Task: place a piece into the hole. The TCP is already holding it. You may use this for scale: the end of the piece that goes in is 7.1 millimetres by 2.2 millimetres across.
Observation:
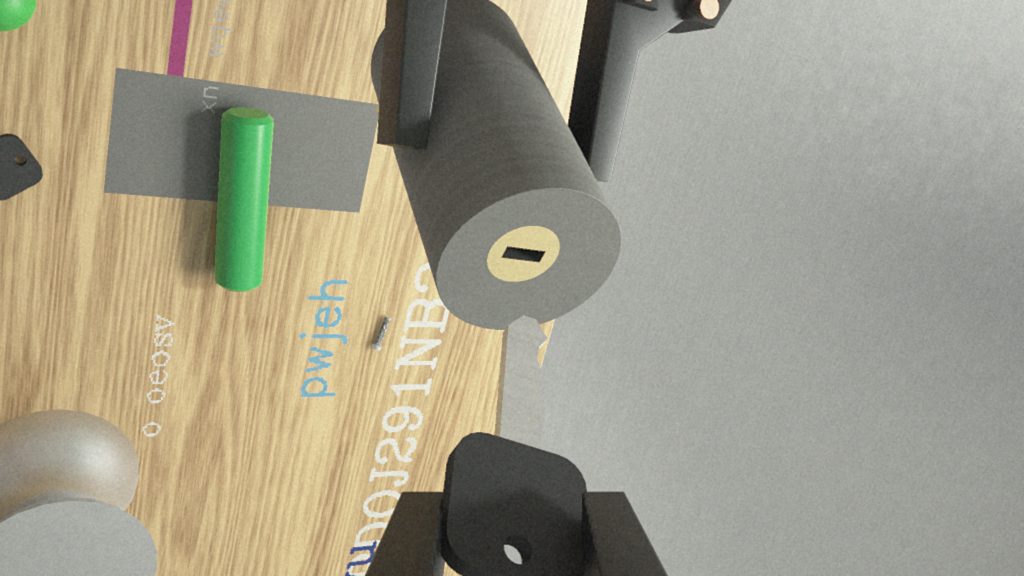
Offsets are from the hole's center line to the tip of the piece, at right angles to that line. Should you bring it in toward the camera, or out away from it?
Out away from it
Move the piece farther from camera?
Yes
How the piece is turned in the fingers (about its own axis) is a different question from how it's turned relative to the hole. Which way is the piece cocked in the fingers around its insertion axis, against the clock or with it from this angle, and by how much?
With the clock, 24°
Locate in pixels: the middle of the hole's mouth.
(523, 254)
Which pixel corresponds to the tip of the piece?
(526, 321)
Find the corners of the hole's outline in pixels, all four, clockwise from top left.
(507, 245), (545, 251), (539, 262), (501, 257)
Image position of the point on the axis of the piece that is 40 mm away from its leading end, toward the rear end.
(513, 552)
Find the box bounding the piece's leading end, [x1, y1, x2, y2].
[518, 315, 536, 327]
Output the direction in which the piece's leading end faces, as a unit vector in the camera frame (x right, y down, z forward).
[0.05, -0.73, 0.68]
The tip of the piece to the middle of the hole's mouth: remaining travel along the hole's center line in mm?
17 mm
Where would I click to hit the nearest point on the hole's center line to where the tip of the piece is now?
(552, 324)
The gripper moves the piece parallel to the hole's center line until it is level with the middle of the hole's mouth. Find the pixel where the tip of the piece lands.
(499, 250)
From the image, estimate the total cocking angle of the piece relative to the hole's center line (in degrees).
19°
